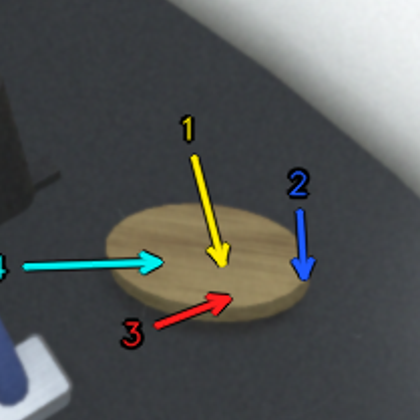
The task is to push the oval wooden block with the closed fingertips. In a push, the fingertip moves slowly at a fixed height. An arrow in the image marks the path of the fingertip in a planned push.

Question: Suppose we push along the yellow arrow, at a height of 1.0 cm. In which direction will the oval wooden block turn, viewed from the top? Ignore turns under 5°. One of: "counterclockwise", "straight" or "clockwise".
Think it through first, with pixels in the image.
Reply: The push goes from (194, 157) to (222, 263).
In the image, it goes mostly down.
The center of mass is at (208, 261).
The push's line passes right of the center of mass.
Pushing down, right of the center of mass, turns it clockwise.
Answer: clockwise
